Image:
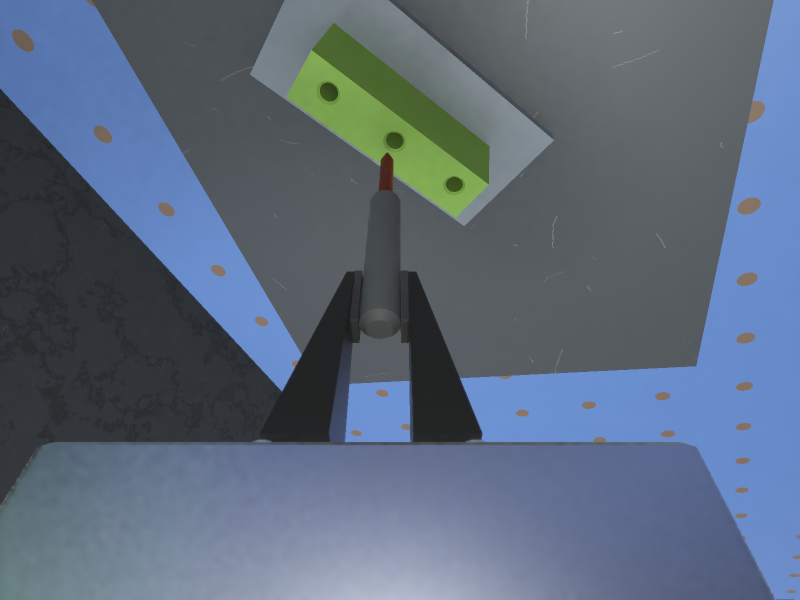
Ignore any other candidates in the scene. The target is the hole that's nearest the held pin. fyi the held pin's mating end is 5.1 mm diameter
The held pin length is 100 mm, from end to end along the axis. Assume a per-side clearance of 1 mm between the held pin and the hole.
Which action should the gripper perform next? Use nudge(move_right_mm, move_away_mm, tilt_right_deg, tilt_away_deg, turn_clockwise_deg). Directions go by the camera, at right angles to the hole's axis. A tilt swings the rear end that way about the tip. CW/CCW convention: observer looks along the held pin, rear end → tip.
nudge(1.2, -4.4, -7, 5, 0)
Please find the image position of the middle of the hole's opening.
(394, 141)
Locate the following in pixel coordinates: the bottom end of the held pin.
(387, 153)
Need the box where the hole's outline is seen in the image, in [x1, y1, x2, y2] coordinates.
[385, 133, 403, 150]
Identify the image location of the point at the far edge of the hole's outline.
(391, 149)
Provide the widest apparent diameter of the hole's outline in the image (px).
18
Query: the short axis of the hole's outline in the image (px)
16
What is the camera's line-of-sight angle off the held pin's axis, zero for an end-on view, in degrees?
24
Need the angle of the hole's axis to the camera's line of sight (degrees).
27
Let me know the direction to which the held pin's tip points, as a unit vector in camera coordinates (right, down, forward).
[0.00, -0.66, 0.75]
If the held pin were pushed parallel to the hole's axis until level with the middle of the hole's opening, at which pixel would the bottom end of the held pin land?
(388, 150)
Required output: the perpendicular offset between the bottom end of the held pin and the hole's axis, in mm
4.6
